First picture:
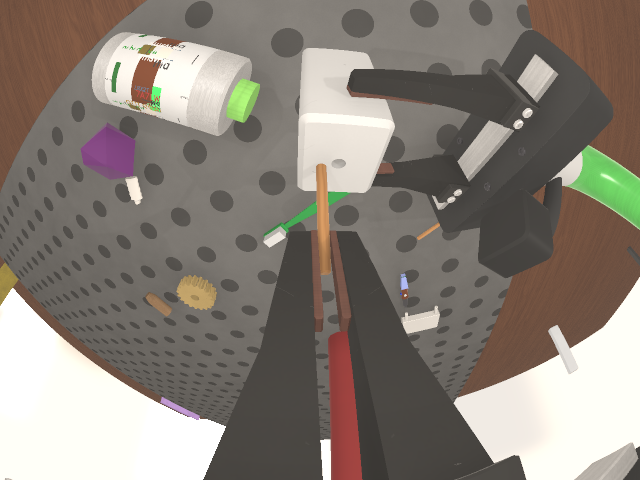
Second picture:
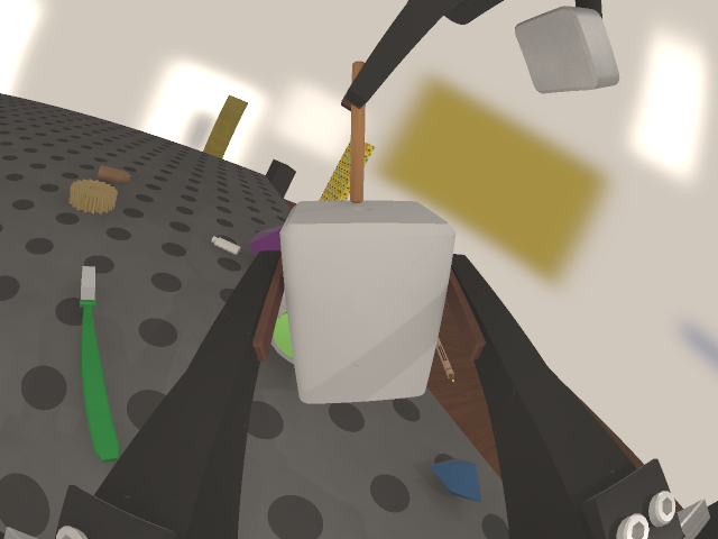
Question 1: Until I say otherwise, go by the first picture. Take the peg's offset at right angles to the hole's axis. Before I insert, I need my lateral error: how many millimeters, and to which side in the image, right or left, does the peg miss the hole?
6.8 mm, left
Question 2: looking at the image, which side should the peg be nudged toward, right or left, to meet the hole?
right
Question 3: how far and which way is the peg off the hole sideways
6.8 mm left
